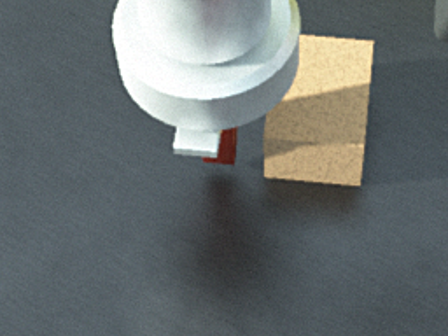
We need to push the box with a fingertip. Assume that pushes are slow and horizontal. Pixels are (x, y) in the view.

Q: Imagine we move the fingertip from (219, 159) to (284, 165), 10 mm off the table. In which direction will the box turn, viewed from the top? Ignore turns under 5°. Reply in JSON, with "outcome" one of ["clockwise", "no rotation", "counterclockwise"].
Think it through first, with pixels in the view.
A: In the view, it goes mostly right.
The center of mass is at (319, 109). Projected to the push's height, it's at (318, 118).
The push's line passes below the center of mass.
Pushing right, below the center of mass, turns it counterclockwise.
Answer: {"outcome": "counterclockwise"}
